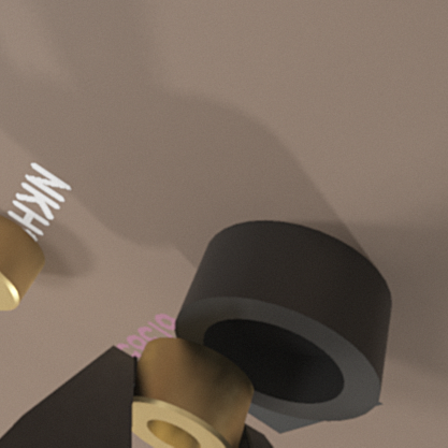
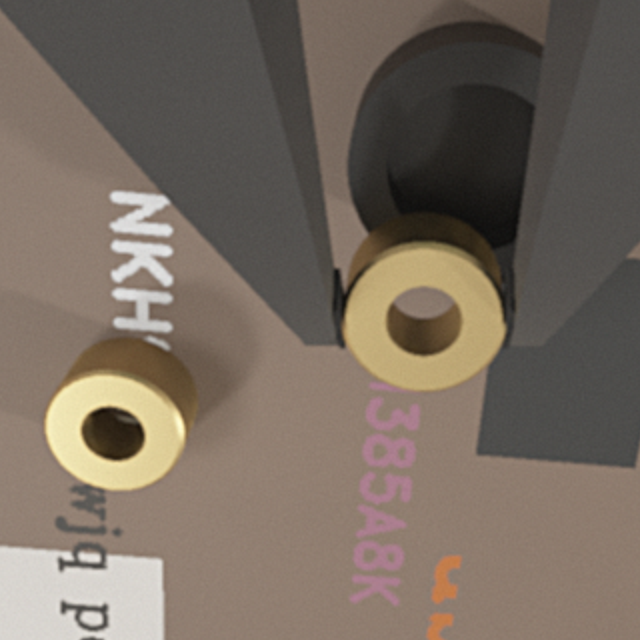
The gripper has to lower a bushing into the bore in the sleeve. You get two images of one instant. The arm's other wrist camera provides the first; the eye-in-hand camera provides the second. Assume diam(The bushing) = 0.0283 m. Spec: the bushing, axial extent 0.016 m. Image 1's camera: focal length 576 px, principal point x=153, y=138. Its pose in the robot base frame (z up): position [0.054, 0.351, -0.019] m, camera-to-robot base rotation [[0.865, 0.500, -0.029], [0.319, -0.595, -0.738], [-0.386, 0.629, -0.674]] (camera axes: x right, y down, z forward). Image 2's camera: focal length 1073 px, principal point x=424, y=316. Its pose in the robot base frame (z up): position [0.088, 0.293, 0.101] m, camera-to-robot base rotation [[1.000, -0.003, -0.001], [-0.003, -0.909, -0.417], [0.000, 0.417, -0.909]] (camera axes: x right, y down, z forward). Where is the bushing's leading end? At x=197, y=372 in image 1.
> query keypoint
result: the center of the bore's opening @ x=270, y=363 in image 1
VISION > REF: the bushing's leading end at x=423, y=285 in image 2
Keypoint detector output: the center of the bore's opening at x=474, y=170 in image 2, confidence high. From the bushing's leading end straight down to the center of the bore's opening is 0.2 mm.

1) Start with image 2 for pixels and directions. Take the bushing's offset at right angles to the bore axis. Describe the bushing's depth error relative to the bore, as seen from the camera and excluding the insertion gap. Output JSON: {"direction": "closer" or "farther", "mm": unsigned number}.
{"direction": "farther", "mm": 21}
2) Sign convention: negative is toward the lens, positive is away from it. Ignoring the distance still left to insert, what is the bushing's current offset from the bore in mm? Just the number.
21
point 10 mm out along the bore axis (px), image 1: x=258, y=406
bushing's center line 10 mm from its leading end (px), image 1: x=182, y=411
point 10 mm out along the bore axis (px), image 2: x=476, y=188
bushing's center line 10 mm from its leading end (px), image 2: x=423, y=307
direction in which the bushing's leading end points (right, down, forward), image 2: [0.00, -0.42, 0.91]
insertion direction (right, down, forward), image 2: [0.00, -0.42, 0.91]
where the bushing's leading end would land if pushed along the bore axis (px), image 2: x=423, y=285
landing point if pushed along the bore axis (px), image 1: x=197, y=371
